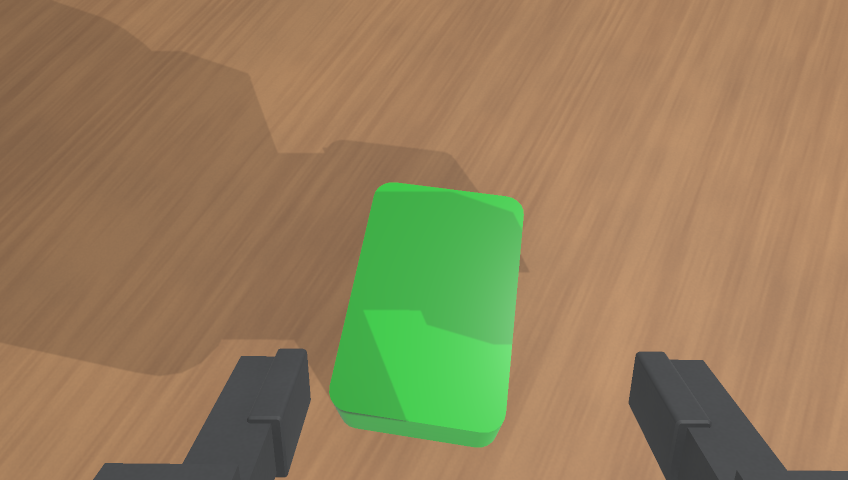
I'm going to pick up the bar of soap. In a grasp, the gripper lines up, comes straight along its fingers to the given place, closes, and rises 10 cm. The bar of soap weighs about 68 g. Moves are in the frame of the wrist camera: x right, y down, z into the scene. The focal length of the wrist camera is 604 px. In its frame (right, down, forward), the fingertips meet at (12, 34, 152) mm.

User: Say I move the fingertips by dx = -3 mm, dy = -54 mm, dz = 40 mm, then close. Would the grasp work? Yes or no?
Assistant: No

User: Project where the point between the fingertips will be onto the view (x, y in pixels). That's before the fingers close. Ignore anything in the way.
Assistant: (450, 177)

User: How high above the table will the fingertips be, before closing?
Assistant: 32 mm

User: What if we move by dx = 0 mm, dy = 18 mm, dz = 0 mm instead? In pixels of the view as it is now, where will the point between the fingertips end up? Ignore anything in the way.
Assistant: (469, 447)

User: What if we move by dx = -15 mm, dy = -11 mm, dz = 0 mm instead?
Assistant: (410, 334)
